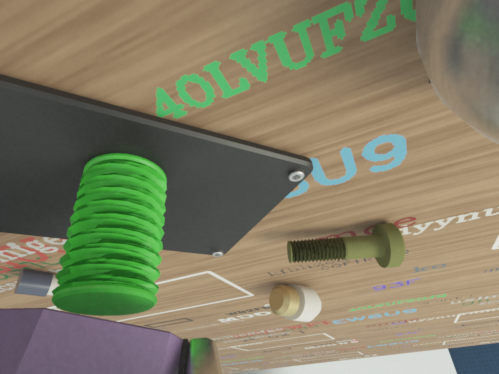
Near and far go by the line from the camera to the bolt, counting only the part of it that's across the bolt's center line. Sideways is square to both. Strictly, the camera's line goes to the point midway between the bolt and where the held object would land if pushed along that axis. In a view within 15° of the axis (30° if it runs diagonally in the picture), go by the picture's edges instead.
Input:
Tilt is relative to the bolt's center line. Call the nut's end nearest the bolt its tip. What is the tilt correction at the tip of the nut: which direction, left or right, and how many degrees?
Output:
Left, 10°
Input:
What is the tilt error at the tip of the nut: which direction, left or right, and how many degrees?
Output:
Right, 10°
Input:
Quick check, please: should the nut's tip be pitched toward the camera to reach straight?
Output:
No
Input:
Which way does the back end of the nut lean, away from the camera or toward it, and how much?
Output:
Away from the camera, 6 degrees.
